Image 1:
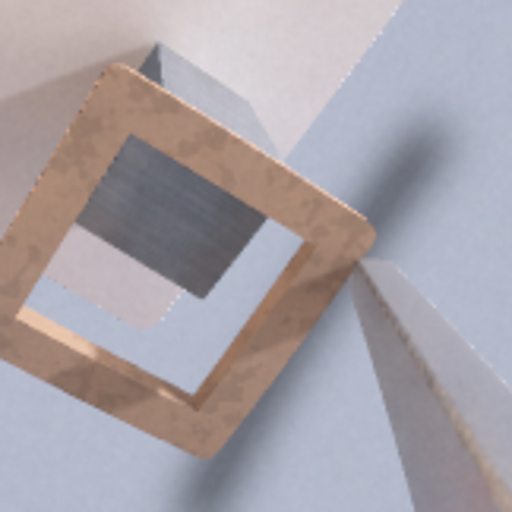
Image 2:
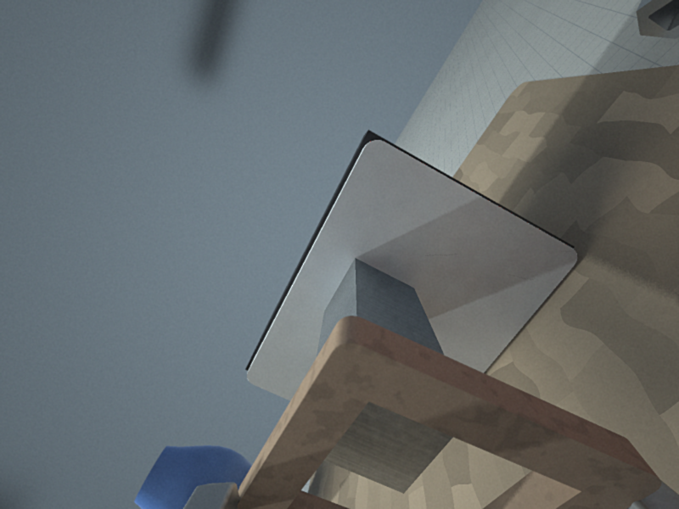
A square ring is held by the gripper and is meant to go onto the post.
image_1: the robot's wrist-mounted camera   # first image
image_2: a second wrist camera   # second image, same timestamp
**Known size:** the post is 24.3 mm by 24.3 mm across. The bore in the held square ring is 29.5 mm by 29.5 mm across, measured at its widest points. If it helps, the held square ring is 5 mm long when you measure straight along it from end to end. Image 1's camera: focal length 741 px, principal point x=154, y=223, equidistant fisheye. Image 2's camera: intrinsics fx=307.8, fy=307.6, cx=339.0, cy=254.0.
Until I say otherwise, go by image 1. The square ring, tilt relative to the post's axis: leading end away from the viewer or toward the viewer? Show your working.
If it were straight, the square ring would be seen about 25° from end-on
It's seen about 21° from end-on
Its rear end leans 25 - 21 = 4° toward the viewer, so its leading end points away from the viewer
Final answer: Away

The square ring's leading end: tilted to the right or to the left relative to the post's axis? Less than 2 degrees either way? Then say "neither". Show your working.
Leading end at x=163, y=270
10 mm back along its center line: x=169, y=297
If it were straight, that would be at x=164, y=303
The difference has a component of 5.2 px to the right
At about 7.89 px/mm, that's 5.2 / 7.89 = 0.7 mm
Its rear end leans asin(0.7 / 10) = 4° that way, so its leading end points to the left
Final answer: Left

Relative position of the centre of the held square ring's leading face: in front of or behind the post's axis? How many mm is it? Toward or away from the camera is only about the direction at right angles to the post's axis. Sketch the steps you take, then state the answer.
Image 1: leading end at x=163, y=270, post at x=184, y=202
Image 2: leading end at x=409, y=469, post at x=382, y=433
Let g be the gap along the axis, d the offset away from image 1's camera, and s the offset to the right in image 1
s ≈ -3.8 mm
In image 1 it looks 9.1 mm out along the axis: 0.35 g + 0.94 d + 0.05 s = 9.1
In image 2 it looks 4.9 mm out along the axis: 0.75 g - 0.66 d + 0.05 s = 4.9
Solving: g = 11.7 mm, d = 5.5 mm
Final answer: Behind, 5.5 mm

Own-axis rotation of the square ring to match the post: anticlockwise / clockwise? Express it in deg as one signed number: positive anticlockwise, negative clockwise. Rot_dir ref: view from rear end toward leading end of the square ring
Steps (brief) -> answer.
Across its leading end, its midline runs from x=29, y=193 to x=285, y=338
Matched to the post, that would run from x=31, y=189 to x=282, y=342
So it's rolled about 2° anticlockwise
Final answer: -2

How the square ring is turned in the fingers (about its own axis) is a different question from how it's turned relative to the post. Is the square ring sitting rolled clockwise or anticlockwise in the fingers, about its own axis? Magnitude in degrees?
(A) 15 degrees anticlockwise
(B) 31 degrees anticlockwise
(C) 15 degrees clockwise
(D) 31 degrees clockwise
D

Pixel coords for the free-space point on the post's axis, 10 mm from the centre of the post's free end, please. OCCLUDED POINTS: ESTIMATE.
x=187, y=226

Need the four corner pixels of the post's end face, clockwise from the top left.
x=163, y=92, x=296, y=182, x=202, y=300, x=73, y=222

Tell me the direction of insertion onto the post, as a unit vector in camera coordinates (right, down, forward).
[-0.01, -0.37, 0.93]

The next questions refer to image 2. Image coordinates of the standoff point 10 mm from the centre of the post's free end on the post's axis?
x=388, y=486

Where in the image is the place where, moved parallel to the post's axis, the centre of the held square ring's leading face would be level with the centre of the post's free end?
x=398, y=409

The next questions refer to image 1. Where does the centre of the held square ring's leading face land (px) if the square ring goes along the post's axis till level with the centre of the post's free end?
x=162, y=238
